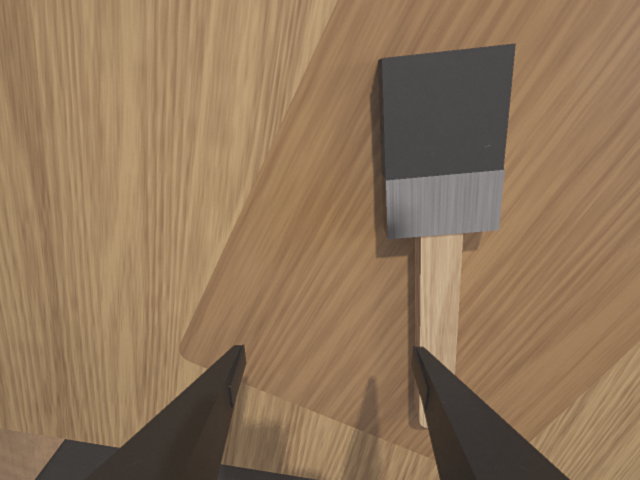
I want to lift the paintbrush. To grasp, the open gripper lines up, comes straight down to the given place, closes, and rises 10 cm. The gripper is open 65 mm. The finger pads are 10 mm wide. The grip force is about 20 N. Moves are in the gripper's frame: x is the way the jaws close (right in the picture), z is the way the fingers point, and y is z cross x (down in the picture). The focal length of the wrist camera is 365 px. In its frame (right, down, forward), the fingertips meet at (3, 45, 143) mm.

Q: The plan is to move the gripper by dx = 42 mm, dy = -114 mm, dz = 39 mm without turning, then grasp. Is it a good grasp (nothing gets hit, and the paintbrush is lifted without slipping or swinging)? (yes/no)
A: no

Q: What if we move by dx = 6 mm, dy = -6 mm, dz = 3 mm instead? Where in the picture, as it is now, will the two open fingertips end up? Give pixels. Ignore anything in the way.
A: (260, 336) and (426, 338)

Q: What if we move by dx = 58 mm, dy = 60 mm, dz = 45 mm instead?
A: (373, 384) and (489, 386)

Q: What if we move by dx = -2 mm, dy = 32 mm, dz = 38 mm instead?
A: (262, 353) and (387, 354)

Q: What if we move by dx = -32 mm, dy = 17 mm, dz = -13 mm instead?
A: (158, 411) and (329, 413)
